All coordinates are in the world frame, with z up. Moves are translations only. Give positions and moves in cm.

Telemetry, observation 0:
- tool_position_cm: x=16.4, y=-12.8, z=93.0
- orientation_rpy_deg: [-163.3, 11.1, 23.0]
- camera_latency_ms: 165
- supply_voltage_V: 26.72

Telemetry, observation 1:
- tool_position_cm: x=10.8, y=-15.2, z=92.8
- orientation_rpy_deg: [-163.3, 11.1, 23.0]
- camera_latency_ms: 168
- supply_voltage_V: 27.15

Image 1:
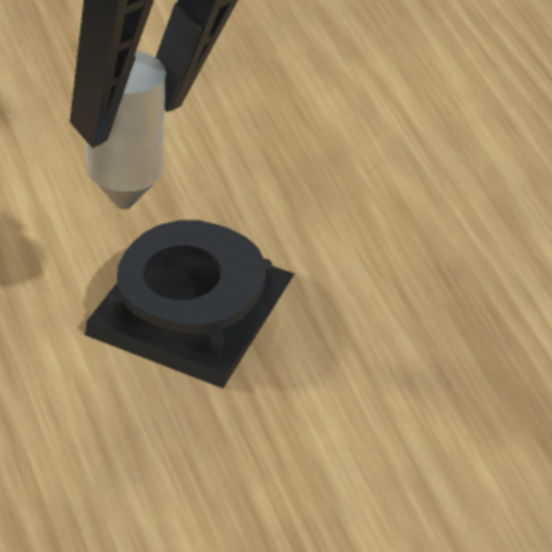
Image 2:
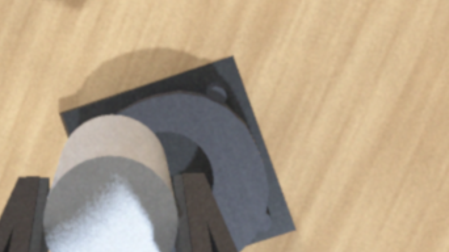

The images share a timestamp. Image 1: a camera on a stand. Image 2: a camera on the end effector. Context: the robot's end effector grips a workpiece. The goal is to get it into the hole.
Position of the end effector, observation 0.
x=16.4, y=-12.8, z=93.0
